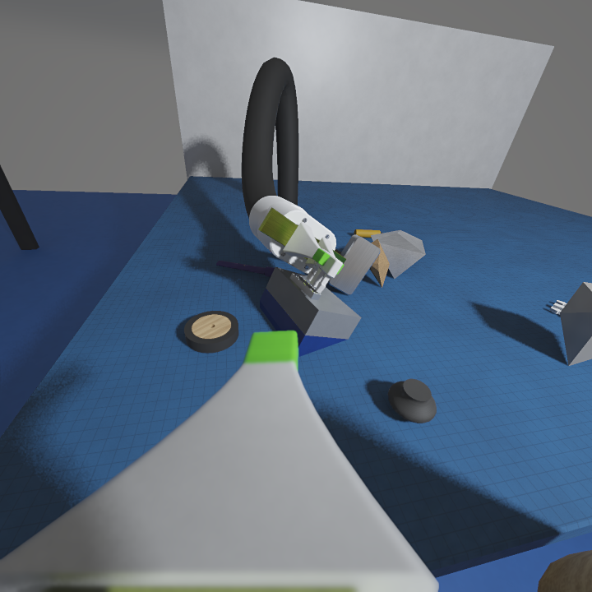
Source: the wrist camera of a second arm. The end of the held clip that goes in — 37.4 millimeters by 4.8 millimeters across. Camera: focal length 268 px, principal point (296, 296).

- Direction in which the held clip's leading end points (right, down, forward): [-0.51, 0.83, 0.24]

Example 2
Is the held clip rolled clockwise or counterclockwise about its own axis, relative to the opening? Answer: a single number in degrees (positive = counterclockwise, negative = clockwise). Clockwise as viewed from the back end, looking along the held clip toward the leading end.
-18
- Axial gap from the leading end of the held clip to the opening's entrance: 4.6 mm

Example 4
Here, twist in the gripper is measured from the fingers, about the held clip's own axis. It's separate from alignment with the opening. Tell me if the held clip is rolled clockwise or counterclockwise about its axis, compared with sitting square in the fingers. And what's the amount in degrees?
Clockwise, 13 deg

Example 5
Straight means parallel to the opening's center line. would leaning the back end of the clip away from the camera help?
no

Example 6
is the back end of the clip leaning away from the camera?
yes

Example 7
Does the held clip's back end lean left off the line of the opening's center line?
No

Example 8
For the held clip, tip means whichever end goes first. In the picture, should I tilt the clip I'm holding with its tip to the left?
No
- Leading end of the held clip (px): (312, 285)
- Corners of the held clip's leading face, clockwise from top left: (305, 278), (309, 280), (320, 293), (316, 291)

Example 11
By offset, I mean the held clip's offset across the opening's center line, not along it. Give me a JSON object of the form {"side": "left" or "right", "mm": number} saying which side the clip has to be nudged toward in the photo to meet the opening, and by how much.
{"side": "left", "mm": 6.5}

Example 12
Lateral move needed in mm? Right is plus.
-6.5 mm

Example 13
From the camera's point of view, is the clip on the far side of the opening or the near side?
The near side
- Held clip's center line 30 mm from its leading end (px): (330, 257)
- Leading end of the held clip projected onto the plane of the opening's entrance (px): (310, 289)
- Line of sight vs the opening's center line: 76 deg
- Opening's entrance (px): (306, 283)
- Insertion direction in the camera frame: [-0.43, 0.85, 0.31]
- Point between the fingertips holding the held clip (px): (331, 264)
